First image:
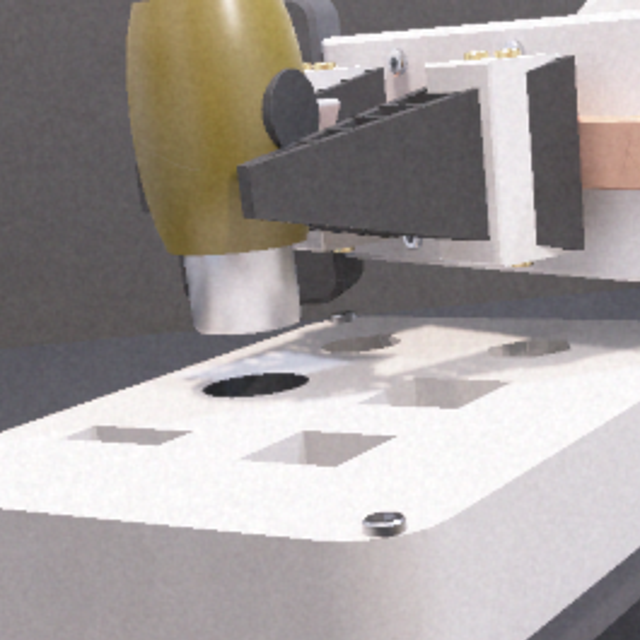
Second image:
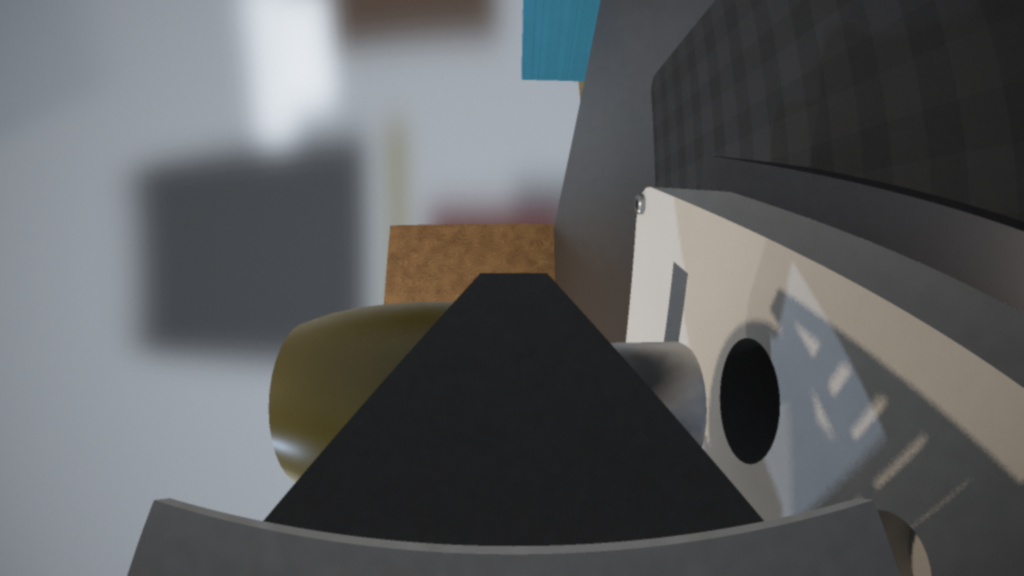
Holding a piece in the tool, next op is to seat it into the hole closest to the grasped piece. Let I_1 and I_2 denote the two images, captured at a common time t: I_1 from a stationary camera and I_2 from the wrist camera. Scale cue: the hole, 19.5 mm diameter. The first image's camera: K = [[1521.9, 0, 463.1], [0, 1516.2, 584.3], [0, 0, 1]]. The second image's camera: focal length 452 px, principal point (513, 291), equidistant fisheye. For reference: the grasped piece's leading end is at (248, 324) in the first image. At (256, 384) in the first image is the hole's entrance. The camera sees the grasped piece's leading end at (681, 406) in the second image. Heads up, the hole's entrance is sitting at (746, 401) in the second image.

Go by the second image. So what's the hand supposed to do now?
It's lined up and straight, so guide it straight in.
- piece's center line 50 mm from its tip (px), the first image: (210, 29)
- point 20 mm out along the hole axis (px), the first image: (241, 274)
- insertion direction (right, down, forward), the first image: [0.08, 0.94, 0.34]
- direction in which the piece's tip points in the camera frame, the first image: [0.08, 0.94, 0.34]
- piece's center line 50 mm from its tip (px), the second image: (338, 406)
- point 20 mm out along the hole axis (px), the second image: (622, 409)
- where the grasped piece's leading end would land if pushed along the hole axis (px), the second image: (746, 401)
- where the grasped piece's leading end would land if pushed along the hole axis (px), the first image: (256, 384)
